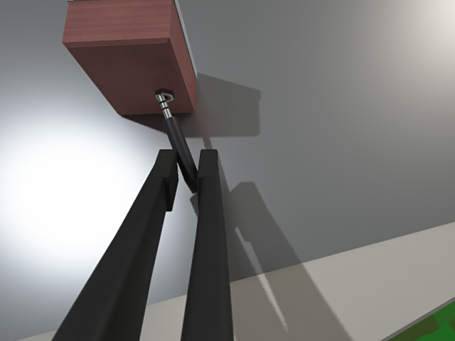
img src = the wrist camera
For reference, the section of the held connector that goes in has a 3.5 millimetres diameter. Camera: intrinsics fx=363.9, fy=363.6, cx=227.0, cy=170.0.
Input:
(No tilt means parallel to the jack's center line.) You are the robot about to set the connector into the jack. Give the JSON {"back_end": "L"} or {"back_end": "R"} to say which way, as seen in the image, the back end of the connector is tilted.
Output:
{"back_end": "R"}
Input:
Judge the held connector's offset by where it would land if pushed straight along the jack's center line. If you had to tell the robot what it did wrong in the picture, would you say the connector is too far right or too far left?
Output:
I'd say it's too far left.
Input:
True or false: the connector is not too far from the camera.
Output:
True
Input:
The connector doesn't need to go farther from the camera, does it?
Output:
Yes, it does.
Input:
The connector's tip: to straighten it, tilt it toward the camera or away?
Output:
Away, by 6°.
